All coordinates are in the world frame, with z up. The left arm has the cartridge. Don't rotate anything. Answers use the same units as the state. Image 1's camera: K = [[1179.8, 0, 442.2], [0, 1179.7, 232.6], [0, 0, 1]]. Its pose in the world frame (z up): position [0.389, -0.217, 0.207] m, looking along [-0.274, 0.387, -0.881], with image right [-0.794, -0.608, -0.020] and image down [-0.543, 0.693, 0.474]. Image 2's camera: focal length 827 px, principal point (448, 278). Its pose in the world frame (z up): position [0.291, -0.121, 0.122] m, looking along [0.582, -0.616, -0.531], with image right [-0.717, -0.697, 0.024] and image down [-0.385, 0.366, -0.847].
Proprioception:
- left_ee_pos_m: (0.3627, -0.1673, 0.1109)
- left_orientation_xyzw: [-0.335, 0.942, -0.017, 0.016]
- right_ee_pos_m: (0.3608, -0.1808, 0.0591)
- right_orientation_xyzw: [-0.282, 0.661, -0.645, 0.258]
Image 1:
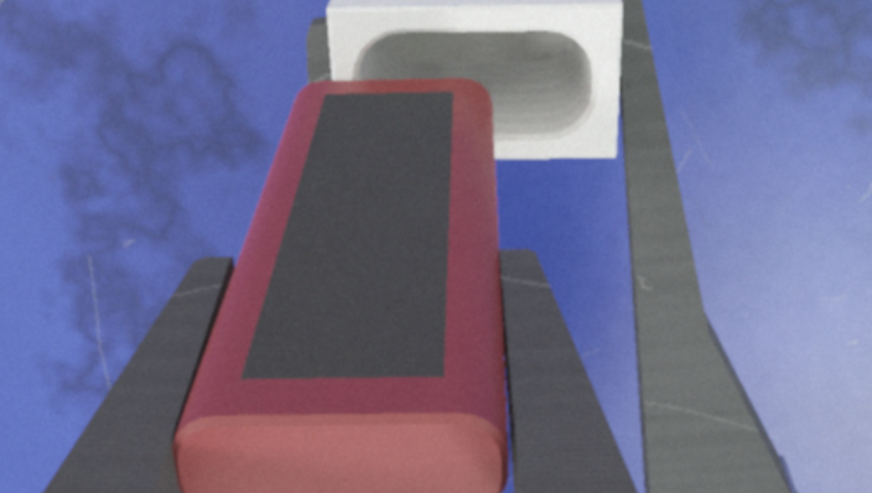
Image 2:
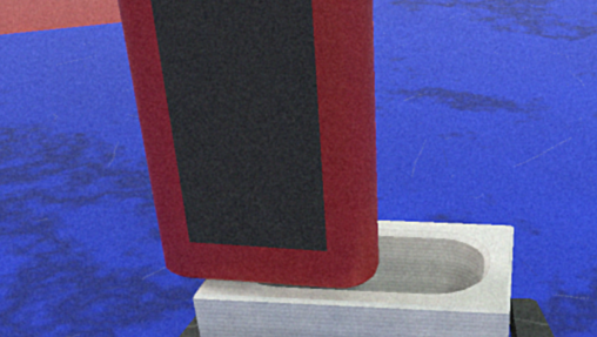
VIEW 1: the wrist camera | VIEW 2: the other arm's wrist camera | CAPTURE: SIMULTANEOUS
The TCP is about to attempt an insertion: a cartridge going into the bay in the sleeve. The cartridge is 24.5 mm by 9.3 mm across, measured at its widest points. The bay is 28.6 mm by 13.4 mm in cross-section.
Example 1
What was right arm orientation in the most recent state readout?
[-0.282, 0.661, -0.645, 0.258]

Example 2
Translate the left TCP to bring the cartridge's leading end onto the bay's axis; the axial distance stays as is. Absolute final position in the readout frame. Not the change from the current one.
(0.3569, -0.1763, 0.1111)

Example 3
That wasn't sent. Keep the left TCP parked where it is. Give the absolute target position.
(0.3627, -0.1673, 0.1109)
